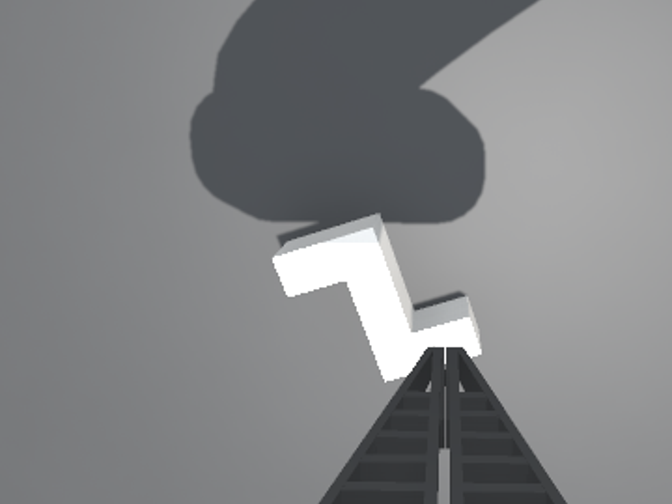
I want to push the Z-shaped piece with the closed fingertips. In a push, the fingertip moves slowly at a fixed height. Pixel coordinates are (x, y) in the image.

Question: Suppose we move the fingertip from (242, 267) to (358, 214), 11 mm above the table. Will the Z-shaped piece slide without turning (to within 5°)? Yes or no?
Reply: No
